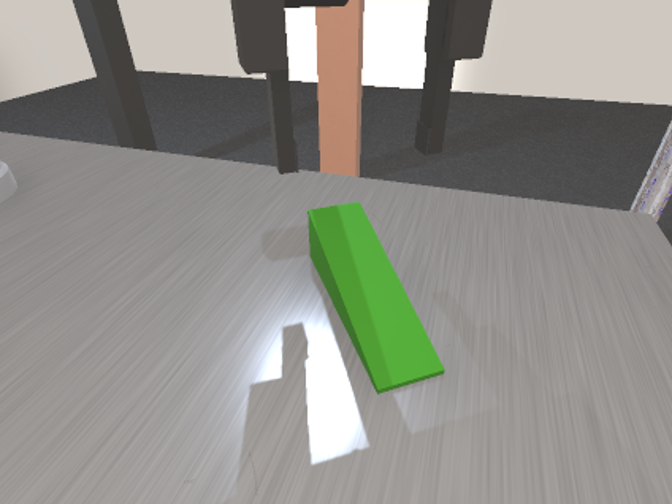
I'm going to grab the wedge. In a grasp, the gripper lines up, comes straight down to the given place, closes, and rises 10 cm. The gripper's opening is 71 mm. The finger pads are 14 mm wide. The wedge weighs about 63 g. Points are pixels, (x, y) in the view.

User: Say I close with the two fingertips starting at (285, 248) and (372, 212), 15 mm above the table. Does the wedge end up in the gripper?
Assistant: No.
